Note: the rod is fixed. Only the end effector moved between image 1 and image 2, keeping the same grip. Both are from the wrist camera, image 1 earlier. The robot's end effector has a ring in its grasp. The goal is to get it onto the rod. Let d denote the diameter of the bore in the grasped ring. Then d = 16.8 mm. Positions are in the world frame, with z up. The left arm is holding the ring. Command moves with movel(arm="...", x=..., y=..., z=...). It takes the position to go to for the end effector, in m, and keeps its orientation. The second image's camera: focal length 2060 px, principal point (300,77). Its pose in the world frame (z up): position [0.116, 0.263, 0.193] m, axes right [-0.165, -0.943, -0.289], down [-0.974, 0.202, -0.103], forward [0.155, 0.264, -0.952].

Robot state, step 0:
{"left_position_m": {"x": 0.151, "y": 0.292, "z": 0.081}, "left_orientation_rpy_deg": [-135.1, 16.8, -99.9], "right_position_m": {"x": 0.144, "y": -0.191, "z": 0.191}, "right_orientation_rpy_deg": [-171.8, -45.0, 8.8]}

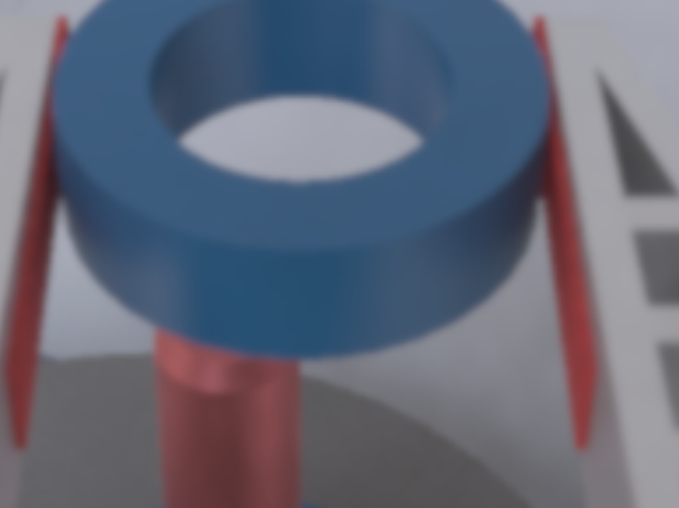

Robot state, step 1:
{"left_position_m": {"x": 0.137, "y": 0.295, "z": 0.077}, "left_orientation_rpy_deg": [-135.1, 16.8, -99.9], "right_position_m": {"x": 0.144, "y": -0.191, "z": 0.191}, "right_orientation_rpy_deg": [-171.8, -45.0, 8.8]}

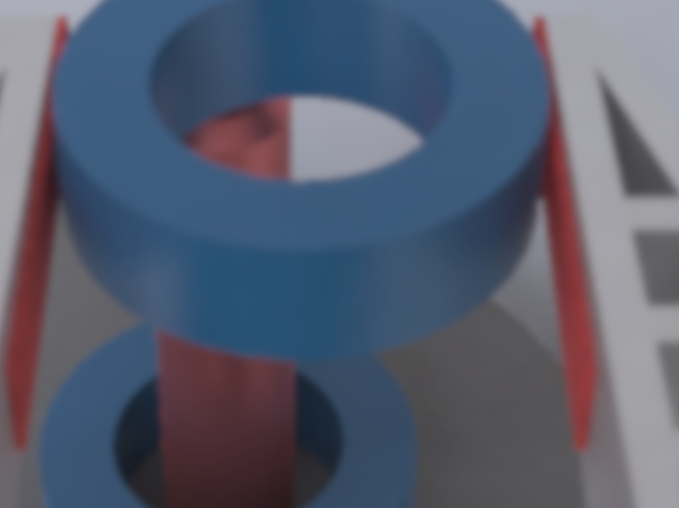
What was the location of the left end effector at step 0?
{"x": 0.151, "y": 0.292, "z": 0.081}
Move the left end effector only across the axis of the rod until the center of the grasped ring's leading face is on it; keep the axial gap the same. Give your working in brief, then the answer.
Now at {"x": 0.137, "y": 0.295, "z": 0.077}
Move by {"x": 0.009, "y": 0.006, "z": -0.006}
x: 0.137 + 0.009 = 0.146
y: 0.295 + 0.006 = 0.301
z: 0.077 - 0.006 = 0.071
Answer: movel(arm="left", x=0.146, y=0.301, z=0.071)
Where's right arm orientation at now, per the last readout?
[-171.8, -45.0, 8.8]
